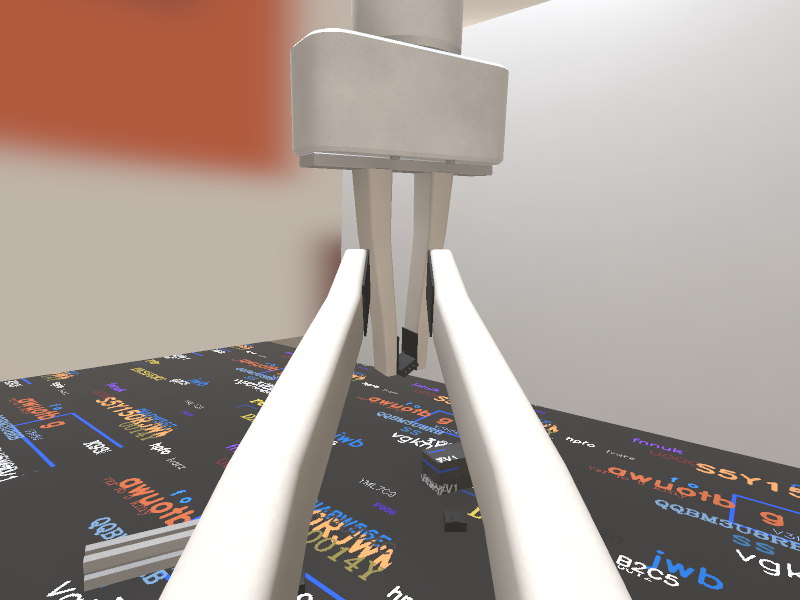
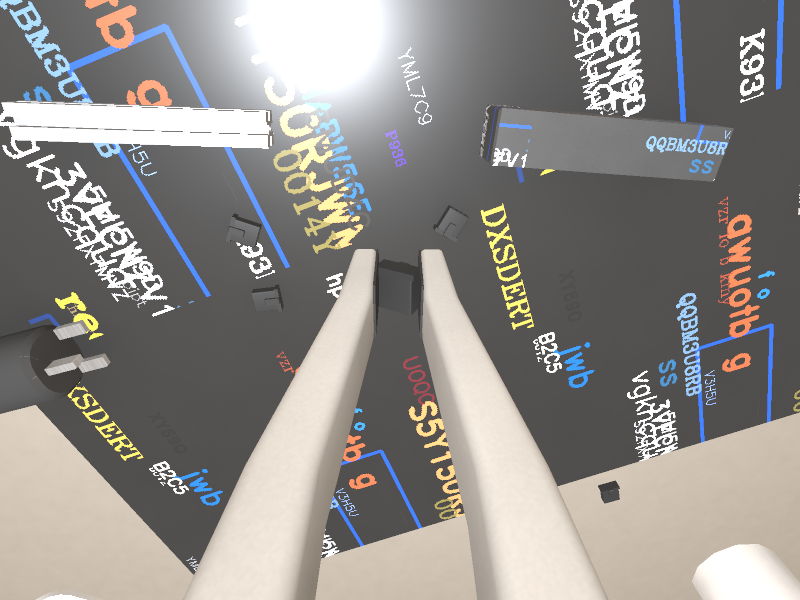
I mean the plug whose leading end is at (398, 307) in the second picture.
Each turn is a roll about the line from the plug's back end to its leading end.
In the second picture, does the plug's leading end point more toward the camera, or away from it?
away
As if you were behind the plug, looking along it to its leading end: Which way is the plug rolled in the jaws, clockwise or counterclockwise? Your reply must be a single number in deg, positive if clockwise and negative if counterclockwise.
29
